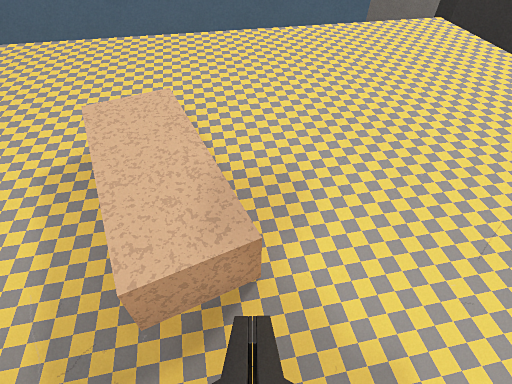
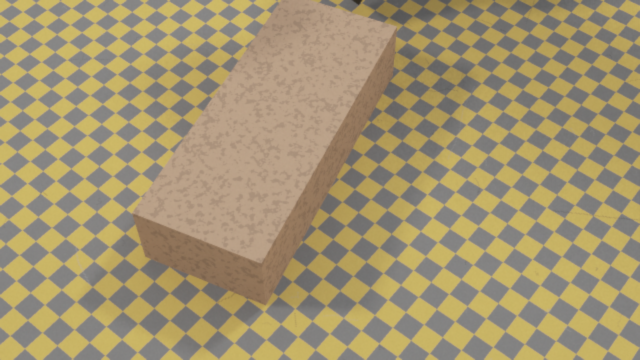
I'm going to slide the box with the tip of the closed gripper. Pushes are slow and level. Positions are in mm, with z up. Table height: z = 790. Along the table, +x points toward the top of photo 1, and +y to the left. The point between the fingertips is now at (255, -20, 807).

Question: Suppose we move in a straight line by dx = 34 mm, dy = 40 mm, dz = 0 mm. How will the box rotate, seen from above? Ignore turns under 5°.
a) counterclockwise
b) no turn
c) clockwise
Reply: c

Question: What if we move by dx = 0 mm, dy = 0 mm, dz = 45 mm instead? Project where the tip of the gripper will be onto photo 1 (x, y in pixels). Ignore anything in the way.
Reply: (252, 277)

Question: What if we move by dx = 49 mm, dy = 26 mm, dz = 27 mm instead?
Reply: (193, 195)

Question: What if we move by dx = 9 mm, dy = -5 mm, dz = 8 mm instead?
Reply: (266, 304)

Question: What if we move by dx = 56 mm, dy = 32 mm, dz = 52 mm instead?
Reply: (170, 137)
